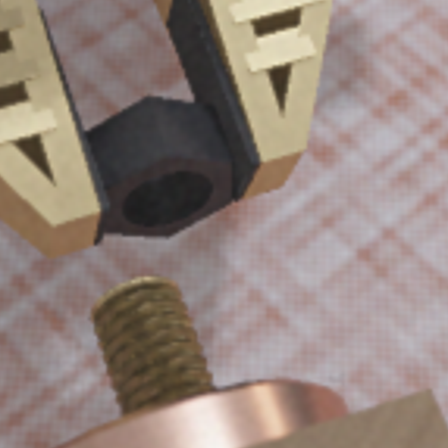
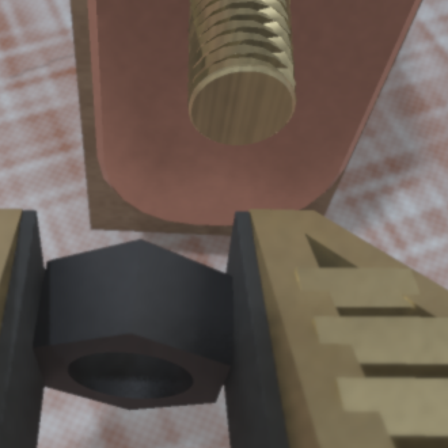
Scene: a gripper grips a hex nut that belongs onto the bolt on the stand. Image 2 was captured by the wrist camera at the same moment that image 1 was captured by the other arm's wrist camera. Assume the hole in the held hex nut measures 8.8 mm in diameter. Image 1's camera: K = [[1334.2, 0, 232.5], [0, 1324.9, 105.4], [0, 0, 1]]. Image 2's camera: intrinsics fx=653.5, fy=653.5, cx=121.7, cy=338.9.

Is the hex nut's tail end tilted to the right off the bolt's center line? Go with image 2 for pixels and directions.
No

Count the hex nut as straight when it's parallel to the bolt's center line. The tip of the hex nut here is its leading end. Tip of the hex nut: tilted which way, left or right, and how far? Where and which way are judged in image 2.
2° to the right

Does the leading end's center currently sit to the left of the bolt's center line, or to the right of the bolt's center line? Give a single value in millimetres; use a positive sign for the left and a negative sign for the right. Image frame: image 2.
7.2

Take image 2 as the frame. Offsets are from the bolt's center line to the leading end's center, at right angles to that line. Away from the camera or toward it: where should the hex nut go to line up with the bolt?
Toward it

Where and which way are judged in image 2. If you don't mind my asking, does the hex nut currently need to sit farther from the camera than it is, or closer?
closer
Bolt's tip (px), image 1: (134, 299)
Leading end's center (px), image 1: (167, 199)
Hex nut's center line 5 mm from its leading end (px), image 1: (153, 156)
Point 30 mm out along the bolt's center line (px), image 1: (42, 32)
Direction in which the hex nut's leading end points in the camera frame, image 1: [0.29, 0.77, -0.57]
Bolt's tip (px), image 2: (241, 110)
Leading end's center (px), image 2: (138, 291)
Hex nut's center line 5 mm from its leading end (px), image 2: (132, 353)
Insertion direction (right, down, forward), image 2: [0.06, -0.90, 0.42]
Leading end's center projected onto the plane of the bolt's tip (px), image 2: (145, 161)
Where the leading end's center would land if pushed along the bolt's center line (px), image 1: (209, 310)
